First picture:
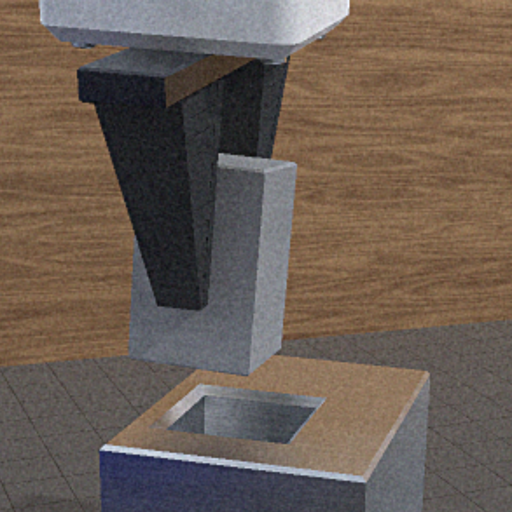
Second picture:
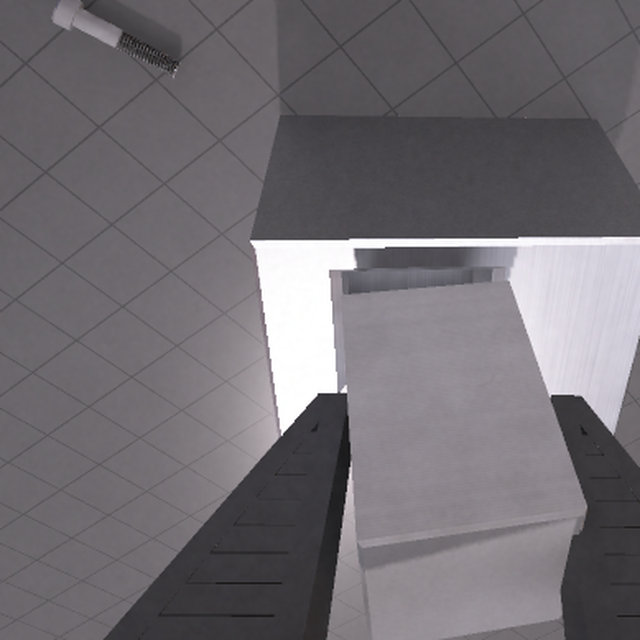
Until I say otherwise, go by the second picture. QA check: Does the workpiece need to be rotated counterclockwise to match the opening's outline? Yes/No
No
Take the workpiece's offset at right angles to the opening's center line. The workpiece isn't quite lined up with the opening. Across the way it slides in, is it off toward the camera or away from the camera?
toward
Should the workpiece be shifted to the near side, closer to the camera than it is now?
No
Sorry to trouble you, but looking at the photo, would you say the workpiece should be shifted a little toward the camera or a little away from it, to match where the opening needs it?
away
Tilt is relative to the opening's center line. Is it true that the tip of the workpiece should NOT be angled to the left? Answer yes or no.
yes
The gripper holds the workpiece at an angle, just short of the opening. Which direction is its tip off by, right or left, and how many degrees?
Left, 4 degrees
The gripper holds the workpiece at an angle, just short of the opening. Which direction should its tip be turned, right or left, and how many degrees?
Right, 4 degrees
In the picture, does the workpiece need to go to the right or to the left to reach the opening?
It needs to go to the left.
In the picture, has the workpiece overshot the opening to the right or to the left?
It has overshot to the right.
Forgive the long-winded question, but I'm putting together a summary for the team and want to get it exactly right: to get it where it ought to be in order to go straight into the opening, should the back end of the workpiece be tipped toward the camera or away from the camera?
Toward
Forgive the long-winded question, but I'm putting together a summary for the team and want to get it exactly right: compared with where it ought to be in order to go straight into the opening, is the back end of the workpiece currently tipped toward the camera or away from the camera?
Away
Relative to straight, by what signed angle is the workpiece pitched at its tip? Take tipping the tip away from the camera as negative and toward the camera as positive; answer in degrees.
+3°
